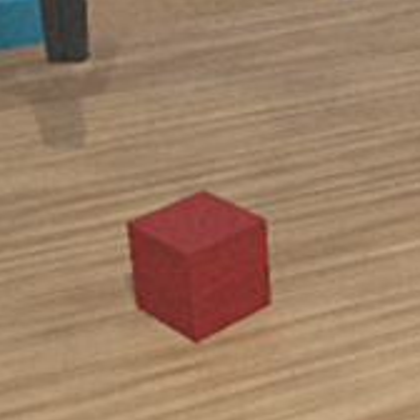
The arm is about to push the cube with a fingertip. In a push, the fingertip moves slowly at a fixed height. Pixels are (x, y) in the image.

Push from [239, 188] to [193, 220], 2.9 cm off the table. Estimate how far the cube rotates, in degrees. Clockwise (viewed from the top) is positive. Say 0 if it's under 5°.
-15
